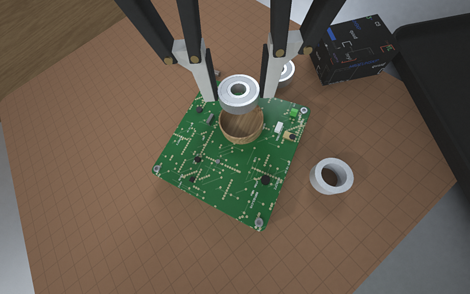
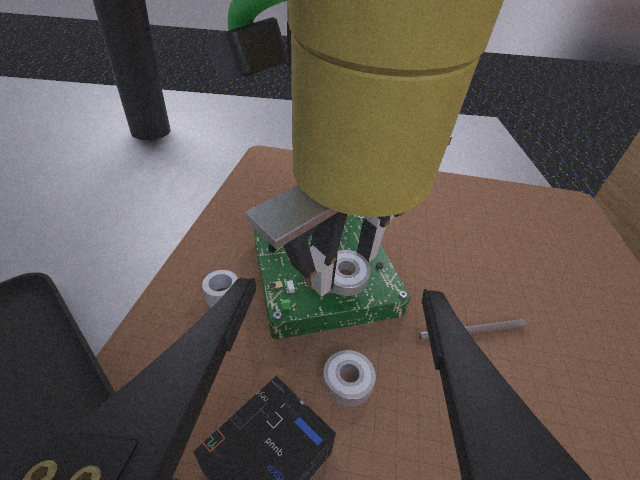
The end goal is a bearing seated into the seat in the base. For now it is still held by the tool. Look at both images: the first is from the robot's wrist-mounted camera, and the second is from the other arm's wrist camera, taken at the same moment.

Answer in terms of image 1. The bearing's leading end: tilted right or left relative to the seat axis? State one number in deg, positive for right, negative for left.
-6
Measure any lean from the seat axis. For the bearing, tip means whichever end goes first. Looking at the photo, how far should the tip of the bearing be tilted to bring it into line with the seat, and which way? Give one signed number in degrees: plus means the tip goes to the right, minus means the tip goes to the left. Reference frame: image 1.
6°
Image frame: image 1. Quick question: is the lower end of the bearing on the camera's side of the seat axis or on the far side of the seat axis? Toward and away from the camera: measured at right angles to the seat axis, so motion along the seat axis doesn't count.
Far side
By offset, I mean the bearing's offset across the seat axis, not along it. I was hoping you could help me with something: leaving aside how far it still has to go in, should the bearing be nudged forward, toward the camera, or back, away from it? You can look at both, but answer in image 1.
forward
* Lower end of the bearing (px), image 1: (238, 98)
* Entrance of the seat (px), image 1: (240, 118)
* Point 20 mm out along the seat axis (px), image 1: (237, 103)
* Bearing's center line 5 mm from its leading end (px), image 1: (238, 94)
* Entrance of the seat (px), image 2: (328, 265)
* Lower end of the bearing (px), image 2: (345, 276)
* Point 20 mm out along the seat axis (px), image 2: (330, 245)
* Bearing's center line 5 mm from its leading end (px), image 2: (346, 272)
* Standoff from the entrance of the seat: 2.2 mm
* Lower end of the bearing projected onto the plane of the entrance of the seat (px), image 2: (345, 278)
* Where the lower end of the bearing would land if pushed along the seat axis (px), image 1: (239, 99)
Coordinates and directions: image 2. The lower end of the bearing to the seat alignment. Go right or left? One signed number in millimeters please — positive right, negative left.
-13.4
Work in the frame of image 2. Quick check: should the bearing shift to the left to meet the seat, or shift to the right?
It should shift to the left.
